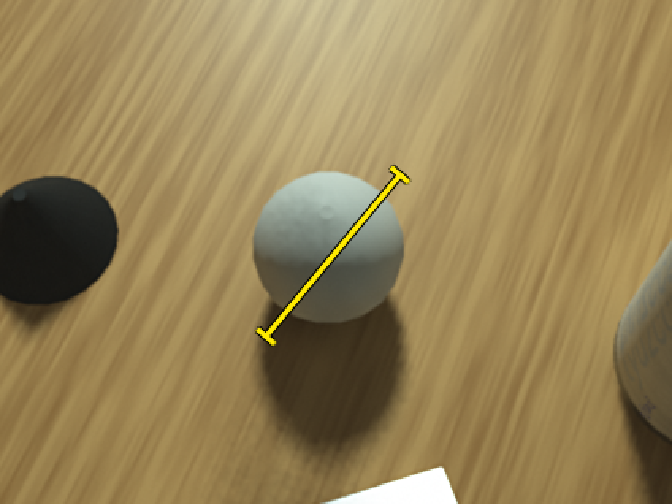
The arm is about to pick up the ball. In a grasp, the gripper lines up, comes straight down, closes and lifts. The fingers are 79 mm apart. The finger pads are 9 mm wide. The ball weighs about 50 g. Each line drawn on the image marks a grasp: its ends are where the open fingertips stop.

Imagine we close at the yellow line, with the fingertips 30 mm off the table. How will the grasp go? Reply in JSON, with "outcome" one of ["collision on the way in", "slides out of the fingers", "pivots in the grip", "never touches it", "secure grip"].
{"outcome": "secure grip"}
